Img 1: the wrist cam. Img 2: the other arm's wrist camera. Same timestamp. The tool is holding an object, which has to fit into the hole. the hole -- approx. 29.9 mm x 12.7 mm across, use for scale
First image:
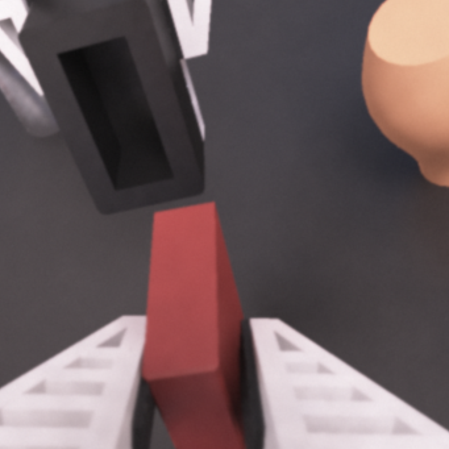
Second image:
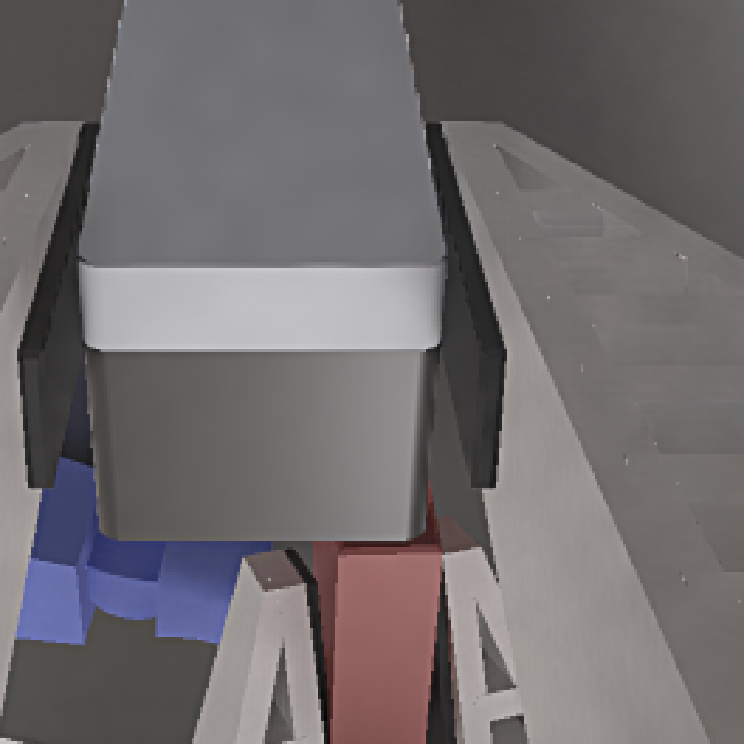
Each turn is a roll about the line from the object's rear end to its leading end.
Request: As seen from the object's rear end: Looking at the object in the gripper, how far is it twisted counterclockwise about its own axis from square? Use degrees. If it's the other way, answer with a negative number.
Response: 13
